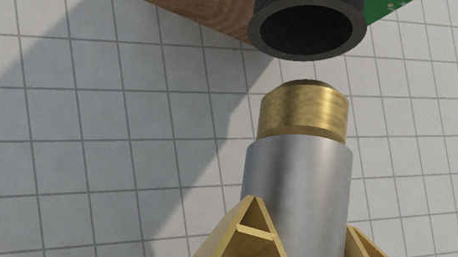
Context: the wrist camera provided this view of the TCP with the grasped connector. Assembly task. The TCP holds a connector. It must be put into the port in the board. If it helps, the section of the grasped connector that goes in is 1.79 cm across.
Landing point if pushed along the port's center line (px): (310, 46)
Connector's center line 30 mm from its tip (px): (290, 228)
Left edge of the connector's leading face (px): (274, 92)
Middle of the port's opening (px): (305, 31)
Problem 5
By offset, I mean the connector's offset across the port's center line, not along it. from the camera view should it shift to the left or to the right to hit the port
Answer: to the left
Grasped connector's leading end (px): (305, 93)
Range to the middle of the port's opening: 13.6 cm
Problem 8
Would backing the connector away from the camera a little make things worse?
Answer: Yes
